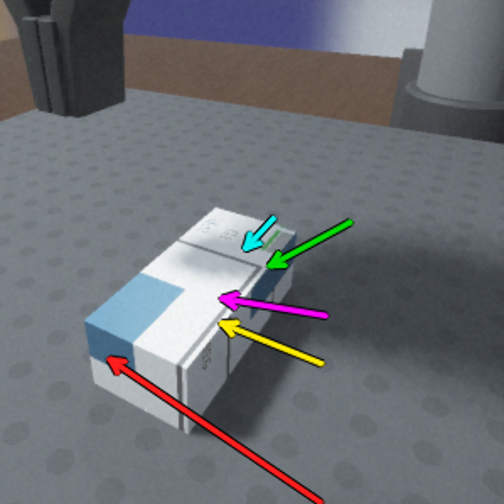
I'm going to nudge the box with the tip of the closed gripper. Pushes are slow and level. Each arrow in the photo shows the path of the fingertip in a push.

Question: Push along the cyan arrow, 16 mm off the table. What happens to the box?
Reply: It slides along with almost no turn.
